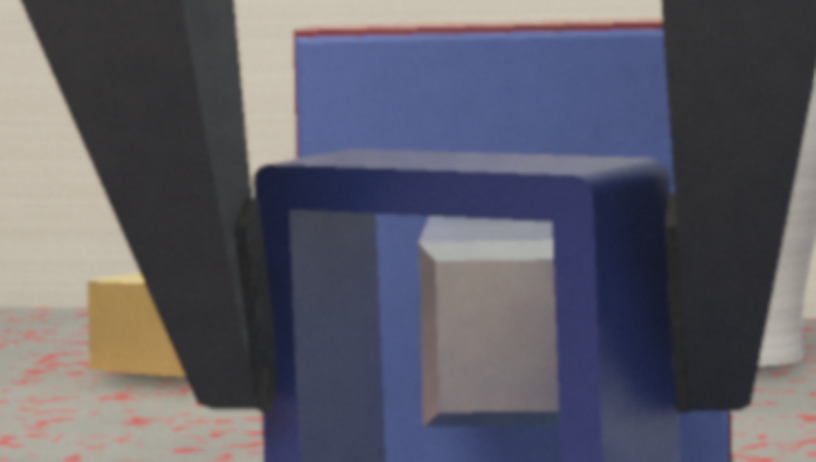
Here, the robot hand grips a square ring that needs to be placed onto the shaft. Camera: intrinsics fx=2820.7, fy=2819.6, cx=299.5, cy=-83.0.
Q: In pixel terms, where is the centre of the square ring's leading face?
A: [505, 348]
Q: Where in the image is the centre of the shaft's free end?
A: [513, 335]
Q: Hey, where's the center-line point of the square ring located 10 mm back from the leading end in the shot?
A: [455, 363]
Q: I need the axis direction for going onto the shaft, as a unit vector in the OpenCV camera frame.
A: [0.08, 0.02, 1.00]
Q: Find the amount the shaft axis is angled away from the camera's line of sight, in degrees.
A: 7.0
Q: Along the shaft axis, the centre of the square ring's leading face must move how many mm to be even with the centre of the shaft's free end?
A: Can't tell exactly from nearly end-on: roughly 13 to 48 mm. A look from the side would settle it.
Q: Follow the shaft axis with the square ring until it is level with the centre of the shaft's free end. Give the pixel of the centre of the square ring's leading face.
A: [506, 324]
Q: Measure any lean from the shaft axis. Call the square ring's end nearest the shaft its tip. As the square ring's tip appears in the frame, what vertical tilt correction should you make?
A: Tip tilted down
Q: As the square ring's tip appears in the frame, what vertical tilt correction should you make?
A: Tip tilted down
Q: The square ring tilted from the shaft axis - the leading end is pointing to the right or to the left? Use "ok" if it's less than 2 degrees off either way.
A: Right
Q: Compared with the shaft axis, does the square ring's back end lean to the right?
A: No
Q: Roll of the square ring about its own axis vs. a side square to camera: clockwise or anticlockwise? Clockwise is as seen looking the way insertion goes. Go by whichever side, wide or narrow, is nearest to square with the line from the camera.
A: Clockwise
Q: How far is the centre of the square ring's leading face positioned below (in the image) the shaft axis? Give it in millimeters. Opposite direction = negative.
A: -1
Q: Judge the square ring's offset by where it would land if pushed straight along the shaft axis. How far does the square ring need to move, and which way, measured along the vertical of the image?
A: 1 mm toward the bottom
